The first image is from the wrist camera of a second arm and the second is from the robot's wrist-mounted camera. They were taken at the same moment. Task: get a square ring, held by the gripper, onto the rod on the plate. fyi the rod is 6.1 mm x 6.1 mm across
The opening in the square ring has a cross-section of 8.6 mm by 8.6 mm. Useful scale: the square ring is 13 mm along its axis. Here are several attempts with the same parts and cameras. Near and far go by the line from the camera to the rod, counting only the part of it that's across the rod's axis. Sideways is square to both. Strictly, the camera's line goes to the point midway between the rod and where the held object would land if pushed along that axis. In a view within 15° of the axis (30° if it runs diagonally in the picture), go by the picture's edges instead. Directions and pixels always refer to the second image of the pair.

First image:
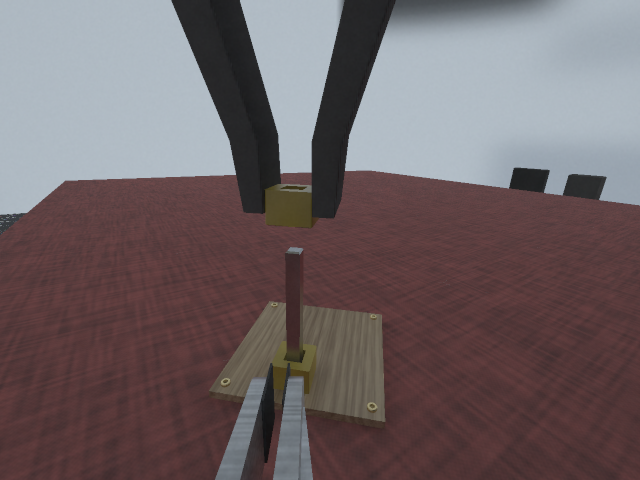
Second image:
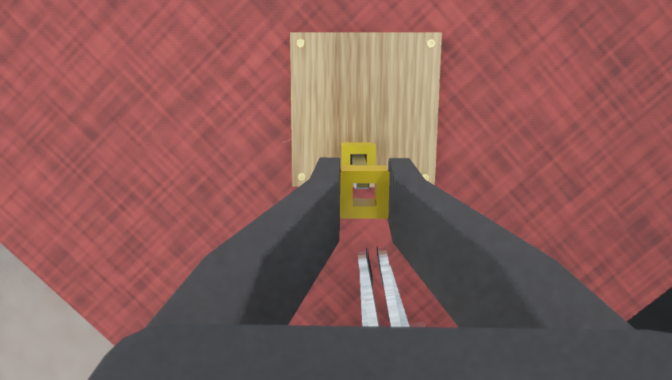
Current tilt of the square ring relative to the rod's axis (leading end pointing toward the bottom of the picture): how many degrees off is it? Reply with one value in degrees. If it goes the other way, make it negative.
0

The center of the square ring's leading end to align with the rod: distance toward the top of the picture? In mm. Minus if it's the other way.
0.0

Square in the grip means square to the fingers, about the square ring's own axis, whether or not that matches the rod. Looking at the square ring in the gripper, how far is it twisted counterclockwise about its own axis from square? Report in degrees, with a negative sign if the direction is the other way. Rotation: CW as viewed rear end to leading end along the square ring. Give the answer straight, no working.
0

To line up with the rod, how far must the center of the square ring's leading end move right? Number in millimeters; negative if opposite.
0.0

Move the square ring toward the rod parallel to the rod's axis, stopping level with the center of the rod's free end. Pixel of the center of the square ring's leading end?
(362, 181)

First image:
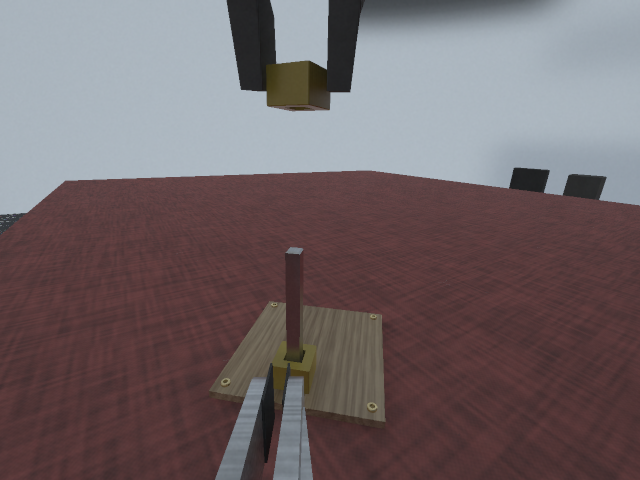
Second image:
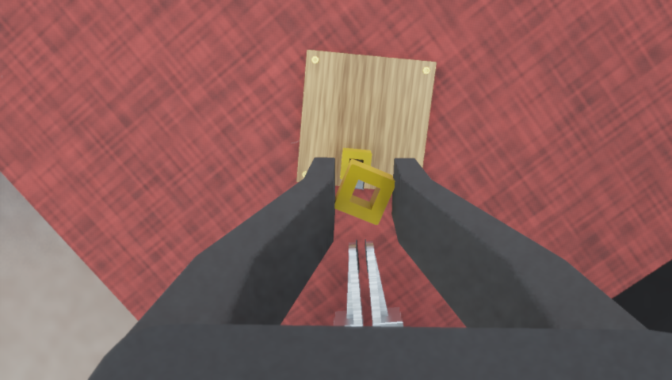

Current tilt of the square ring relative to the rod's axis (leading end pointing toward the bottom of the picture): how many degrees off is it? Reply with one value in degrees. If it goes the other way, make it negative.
0

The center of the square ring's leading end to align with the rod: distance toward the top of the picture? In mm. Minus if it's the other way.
-8.8

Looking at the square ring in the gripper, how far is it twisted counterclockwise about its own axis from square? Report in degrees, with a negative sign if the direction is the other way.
-22

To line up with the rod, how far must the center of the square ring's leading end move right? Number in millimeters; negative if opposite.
-0.5

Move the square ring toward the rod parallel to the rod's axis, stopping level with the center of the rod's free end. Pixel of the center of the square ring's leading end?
(359, 165)

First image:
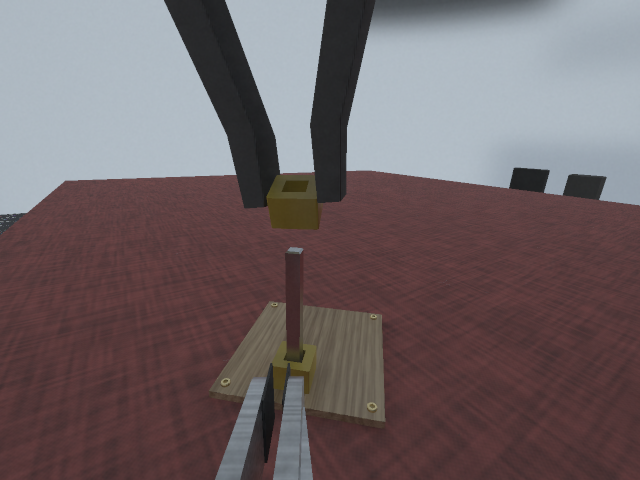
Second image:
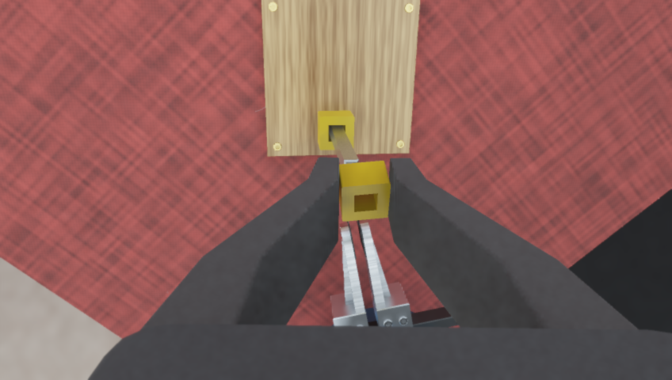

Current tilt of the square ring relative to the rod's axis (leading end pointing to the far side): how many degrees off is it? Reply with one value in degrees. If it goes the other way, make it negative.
-19

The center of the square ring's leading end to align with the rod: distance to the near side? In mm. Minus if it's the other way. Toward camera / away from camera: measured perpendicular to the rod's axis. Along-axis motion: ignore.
+0.8

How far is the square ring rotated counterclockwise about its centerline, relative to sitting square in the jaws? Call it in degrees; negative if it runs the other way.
+1

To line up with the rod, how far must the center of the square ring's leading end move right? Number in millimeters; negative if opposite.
-1.5

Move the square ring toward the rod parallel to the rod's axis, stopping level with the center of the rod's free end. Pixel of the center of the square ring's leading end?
(355, 167)

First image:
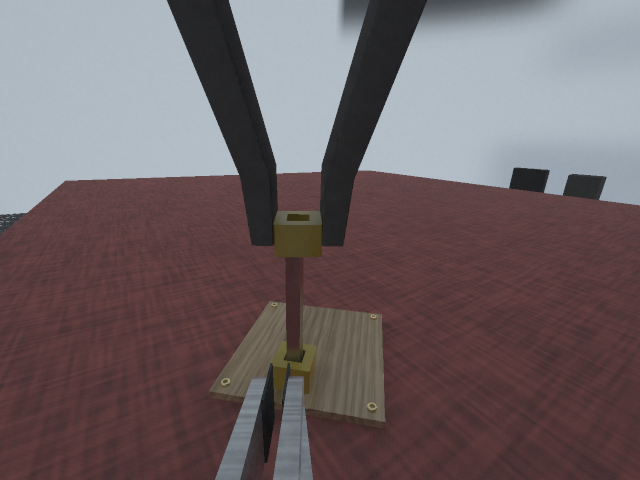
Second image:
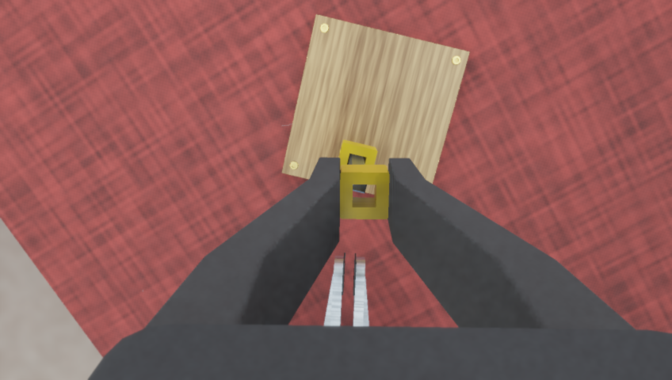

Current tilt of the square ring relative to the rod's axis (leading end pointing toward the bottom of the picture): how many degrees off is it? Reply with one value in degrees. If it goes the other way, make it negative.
-3

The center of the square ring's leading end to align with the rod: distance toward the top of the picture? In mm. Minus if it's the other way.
+0.6

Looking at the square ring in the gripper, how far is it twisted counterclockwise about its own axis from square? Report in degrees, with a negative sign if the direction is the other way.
0

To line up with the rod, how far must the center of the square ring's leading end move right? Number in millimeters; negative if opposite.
-1.7

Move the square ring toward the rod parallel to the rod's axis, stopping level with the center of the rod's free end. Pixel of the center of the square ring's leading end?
(363, 186)
